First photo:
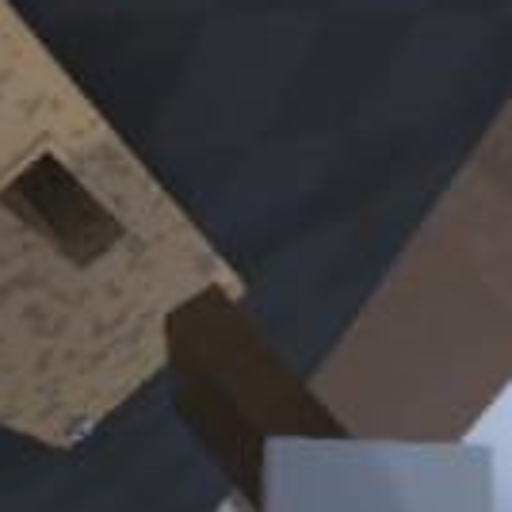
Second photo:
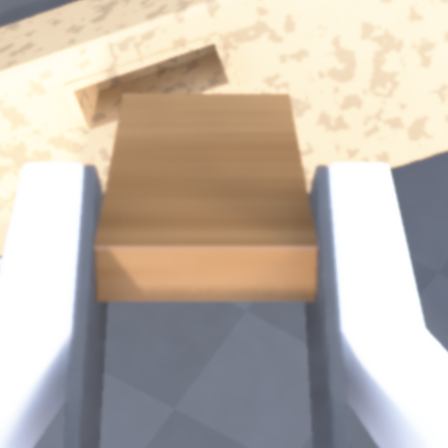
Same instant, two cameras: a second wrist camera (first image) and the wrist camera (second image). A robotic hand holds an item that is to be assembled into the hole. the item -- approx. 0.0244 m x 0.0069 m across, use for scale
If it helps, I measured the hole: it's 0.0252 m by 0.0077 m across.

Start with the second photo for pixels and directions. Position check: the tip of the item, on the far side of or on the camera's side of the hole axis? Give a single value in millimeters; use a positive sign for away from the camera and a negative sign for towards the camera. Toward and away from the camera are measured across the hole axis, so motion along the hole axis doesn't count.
-4.7

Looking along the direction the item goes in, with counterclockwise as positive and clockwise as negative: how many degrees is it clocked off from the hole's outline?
-20°

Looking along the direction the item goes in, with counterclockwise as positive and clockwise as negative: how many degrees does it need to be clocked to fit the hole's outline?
20°

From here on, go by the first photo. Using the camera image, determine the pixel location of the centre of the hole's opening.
(66, 215)

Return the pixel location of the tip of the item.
(191, 350)

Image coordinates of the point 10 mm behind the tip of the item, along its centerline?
(245, 414)

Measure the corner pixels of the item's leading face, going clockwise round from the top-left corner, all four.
(162, 315), (215, 280), (216, 379), (172, 409)

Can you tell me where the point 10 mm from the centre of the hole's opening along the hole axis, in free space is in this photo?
(115, 277)

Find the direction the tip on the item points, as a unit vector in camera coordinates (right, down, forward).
[-0.65, -0.66, 0.38]

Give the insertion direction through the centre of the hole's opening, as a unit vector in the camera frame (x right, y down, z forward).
[-0.65, -0.66, 0.38]

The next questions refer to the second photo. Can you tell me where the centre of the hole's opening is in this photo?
(151, 87)

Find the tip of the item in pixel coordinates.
(206, 114)

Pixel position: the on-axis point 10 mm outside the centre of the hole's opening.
(147, 114)

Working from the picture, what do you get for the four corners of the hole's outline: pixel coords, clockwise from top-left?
(72, 90), (214, 42), (230, 83), (89, 130)

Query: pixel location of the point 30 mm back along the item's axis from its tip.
(206, 229)

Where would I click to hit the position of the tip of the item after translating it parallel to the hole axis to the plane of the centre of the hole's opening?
(206, 64)

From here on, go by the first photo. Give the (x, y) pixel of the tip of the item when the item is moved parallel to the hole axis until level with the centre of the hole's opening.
(102, 240)
